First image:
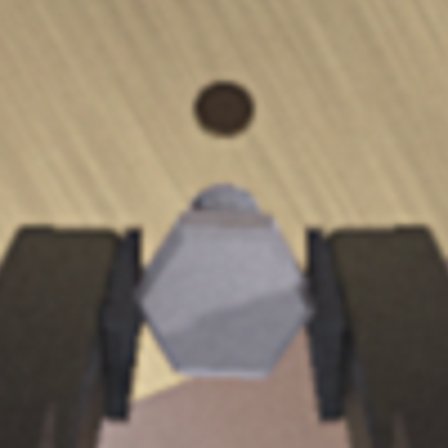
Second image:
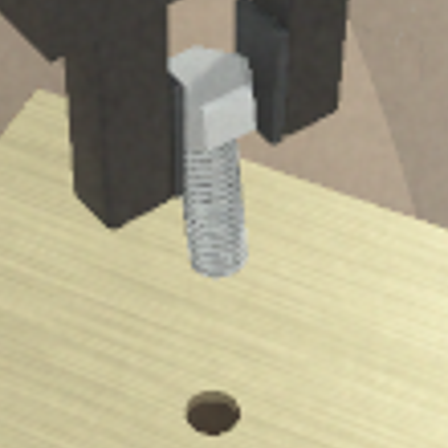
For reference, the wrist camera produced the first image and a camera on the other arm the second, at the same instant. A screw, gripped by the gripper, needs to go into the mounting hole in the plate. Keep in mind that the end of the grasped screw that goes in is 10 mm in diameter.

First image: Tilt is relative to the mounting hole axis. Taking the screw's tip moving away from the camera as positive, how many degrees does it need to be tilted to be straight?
-9°
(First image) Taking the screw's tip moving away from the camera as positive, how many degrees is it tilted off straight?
9°
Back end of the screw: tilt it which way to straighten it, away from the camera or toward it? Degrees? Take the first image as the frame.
Away from the camera, 9°
